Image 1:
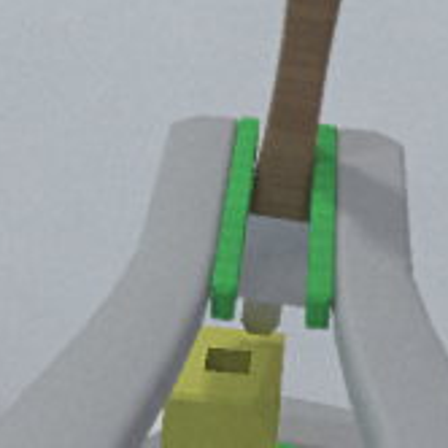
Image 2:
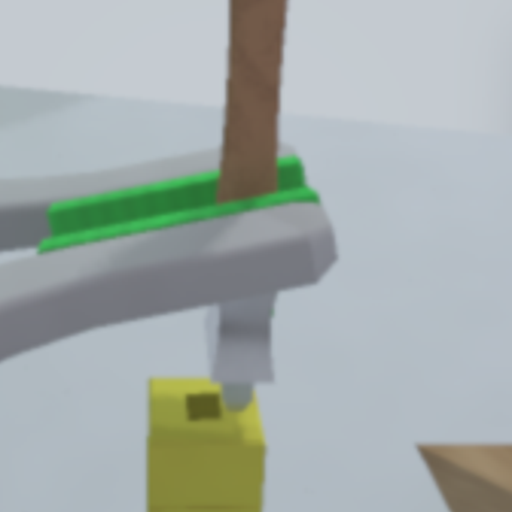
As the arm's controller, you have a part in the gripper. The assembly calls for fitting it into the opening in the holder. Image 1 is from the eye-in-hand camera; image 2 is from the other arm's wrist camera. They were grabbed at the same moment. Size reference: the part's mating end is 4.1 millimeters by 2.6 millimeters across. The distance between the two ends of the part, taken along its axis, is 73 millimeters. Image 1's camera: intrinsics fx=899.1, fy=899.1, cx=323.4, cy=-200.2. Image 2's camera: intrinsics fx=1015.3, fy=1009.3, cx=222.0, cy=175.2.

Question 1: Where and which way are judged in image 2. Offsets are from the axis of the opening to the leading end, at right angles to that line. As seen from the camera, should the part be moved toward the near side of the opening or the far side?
far

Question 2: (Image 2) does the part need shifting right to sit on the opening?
no

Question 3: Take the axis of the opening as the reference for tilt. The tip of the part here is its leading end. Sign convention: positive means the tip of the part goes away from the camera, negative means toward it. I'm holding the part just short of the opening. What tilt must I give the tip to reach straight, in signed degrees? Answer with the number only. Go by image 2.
-4

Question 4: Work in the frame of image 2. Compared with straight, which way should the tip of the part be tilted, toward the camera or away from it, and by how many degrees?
Toward the camera, 4°
